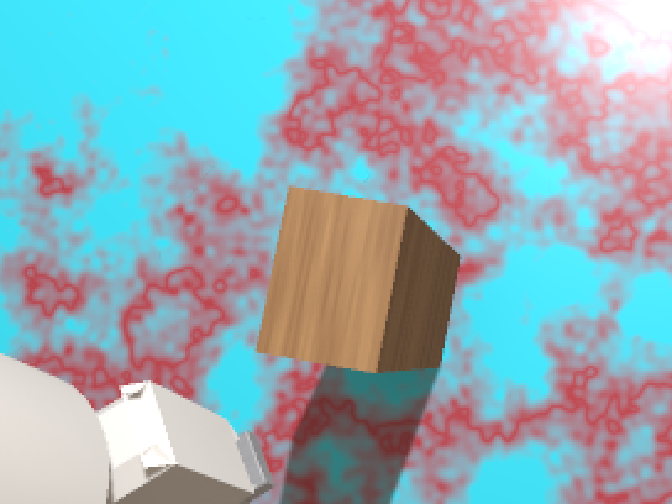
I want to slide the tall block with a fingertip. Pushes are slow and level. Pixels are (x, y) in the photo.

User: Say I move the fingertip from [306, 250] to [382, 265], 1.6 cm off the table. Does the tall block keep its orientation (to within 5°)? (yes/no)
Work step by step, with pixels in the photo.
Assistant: In the photo, it goes mostly right.
The center of mass is at [379, 294]. Projected to the push's height, it's at [403, 302].
The push's line passes above the center of mass.
Pushing right, above the center of mass, turns it clockwise.
Answer: no
